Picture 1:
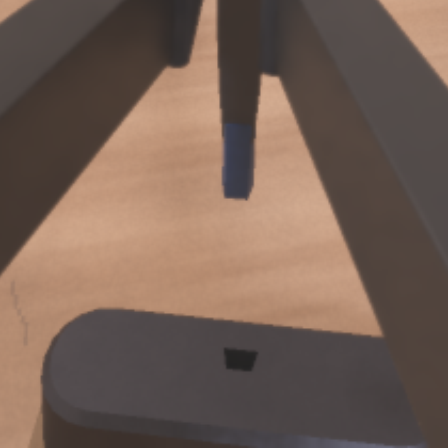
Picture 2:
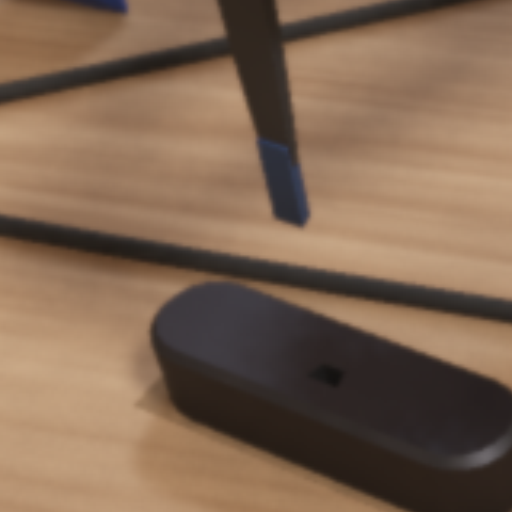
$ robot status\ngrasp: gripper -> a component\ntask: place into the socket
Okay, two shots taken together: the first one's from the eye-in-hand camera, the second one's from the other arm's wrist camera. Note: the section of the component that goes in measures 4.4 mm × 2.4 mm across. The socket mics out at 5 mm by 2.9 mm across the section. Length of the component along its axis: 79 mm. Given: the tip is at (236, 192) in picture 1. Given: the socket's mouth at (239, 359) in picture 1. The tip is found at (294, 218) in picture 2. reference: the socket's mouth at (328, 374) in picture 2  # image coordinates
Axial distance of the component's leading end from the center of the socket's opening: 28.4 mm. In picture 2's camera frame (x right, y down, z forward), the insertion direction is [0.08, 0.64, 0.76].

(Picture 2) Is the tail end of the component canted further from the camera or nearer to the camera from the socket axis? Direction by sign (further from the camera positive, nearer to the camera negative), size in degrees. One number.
0
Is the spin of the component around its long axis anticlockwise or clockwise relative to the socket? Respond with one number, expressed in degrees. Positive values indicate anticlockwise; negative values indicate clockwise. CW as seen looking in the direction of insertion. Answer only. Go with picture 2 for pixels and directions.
0
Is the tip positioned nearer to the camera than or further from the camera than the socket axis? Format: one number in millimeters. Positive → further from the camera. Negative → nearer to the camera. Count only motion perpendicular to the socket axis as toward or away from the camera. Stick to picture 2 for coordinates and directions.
-1.8
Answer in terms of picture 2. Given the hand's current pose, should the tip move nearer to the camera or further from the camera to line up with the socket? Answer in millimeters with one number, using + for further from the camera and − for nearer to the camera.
1.8
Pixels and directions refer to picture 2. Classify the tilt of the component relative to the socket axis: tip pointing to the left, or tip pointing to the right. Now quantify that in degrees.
0°
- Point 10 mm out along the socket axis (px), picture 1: (242, 305)
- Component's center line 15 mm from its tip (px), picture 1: (239, 99)
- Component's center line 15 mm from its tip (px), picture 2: (271, 116)
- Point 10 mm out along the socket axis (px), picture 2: (315, 320)
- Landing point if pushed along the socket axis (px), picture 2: (332, 383)
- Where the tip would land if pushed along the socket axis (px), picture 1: (230, 351)
